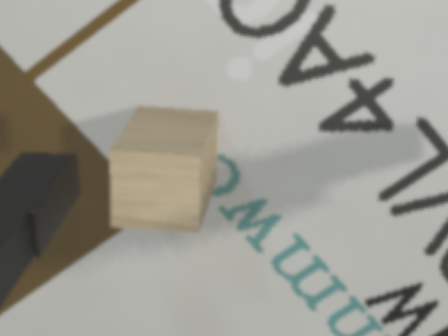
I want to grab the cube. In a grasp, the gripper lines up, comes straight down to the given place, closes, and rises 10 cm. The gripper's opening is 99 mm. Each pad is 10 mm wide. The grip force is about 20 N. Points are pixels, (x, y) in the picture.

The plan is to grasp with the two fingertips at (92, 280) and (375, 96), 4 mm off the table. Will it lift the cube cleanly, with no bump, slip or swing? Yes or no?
No
